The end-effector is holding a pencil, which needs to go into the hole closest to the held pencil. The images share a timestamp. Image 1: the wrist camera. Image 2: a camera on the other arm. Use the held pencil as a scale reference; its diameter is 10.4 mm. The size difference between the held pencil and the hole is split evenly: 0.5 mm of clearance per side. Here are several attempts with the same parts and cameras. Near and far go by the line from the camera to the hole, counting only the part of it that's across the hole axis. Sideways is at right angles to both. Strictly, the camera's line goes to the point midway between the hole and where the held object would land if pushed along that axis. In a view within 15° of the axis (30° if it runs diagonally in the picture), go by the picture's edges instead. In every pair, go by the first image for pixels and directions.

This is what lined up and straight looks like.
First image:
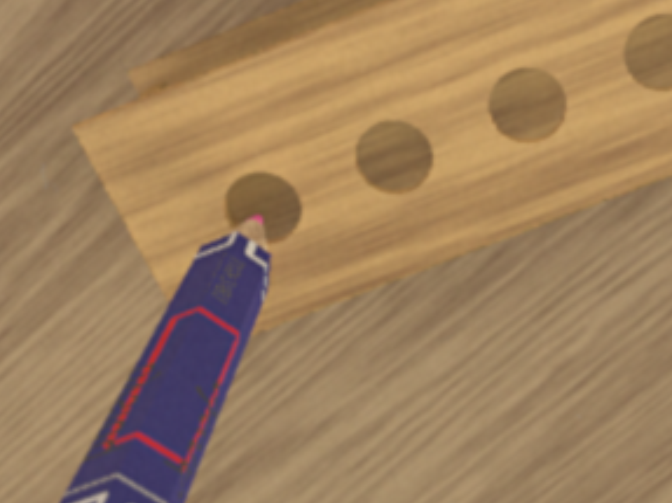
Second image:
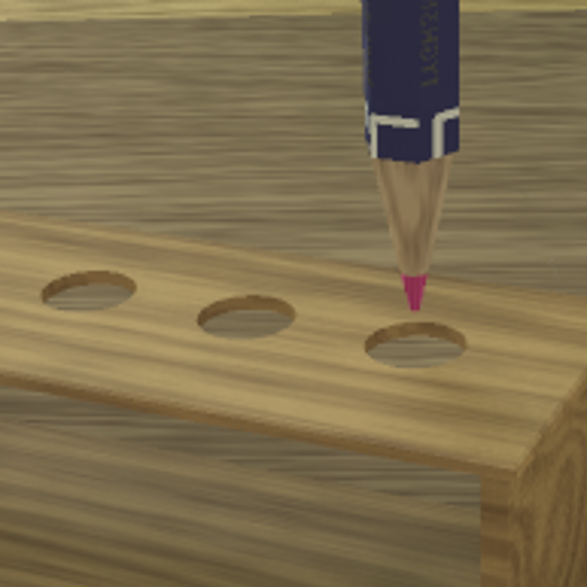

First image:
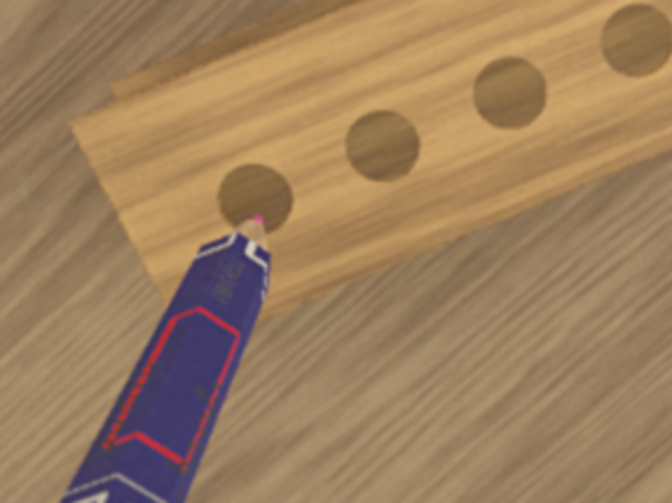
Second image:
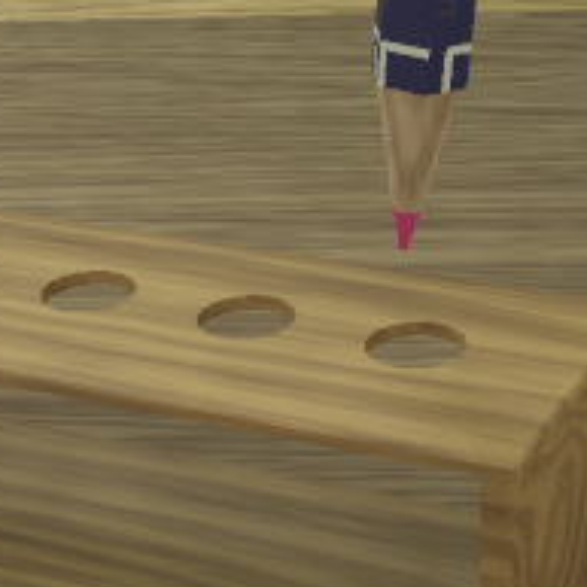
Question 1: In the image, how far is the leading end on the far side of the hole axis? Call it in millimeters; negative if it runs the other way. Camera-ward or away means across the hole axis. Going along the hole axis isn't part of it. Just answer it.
-0.7
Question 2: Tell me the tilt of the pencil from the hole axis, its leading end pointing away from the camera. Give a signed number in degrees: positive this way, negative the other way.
-6
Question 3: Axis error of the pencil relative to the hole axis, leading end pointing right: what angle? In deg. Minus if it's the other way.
2
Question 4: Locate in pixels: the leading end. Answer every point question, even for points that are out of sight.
(258, 218)
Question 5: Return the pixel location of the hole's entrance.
(255, 199)
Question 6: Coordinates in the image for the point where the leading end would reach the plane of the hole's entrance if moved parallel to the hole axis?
(264, 198)

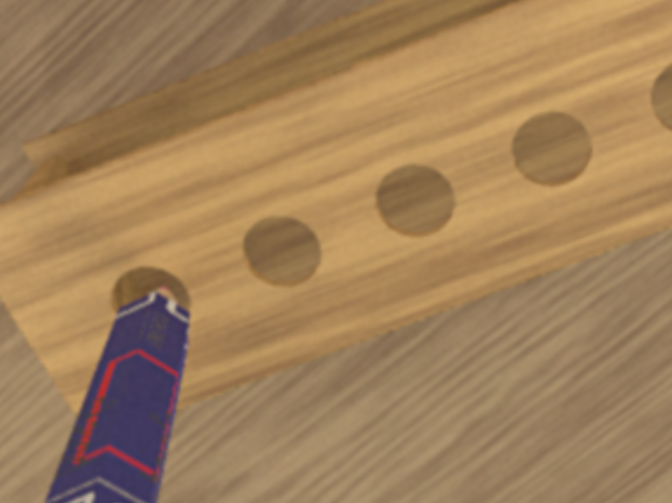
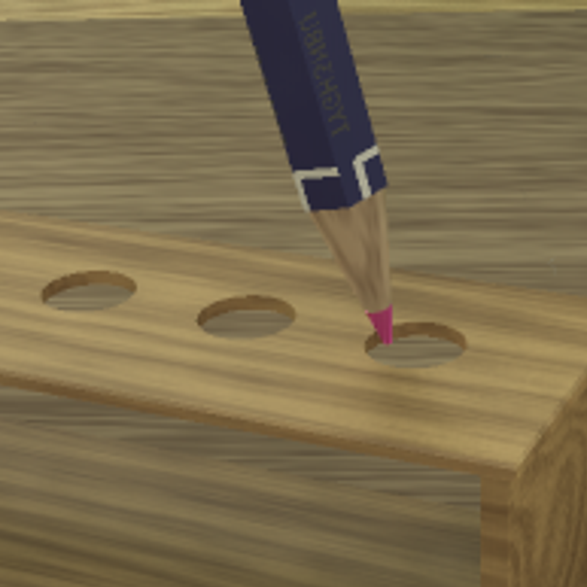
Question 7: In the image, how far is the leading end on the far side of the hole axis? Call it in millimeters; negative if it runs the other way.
-2.8
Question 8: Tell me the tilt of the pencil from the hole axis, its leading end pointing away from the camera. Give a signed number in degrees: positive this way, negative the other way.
13
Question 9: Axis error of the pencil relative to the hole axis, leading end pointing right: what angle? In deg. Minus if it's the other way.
-3
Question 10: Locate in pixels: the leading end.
(164, 290)
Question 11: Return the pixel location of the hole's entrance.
(150, 301)
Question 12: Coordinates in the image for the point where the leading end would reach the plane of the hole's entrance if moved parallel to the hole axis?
(165, 289)

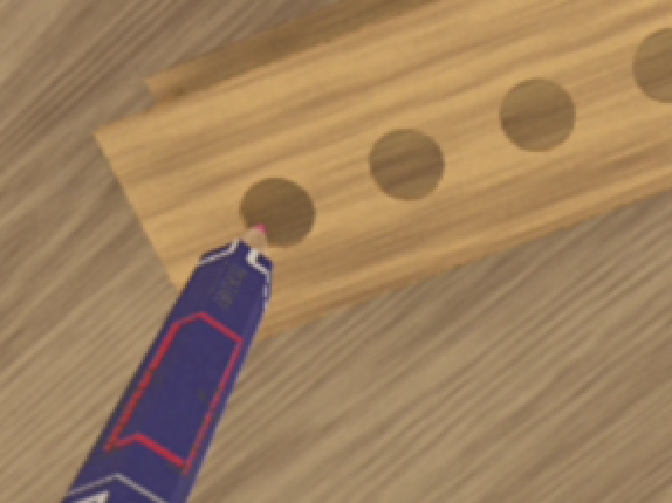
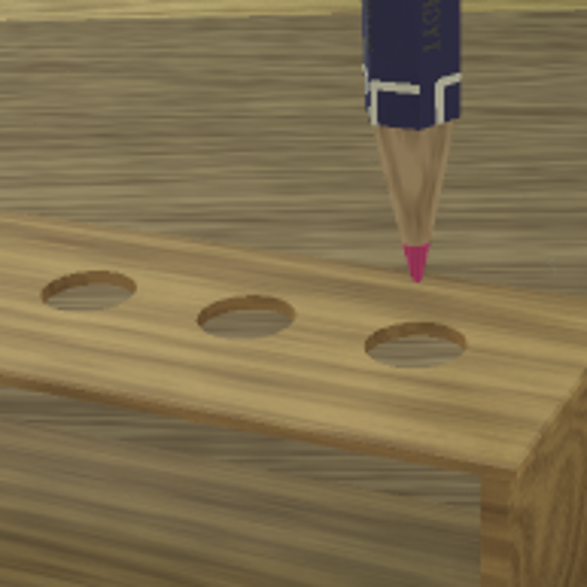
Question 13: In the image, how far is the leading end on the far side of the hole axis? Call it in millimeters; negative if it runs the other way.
-0.2
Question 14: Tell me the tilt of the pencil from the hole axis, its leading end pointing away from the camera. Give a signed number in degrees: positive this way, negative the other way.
1
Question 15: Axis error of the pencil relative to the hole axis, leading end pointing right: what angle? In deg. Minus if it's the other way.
0
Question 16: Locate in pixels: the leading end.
(259, 227)
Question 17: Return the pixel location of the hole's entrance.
(277, 213)
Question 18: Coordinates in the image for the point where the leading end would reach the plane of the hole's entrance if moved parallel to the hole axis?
(268, 208)
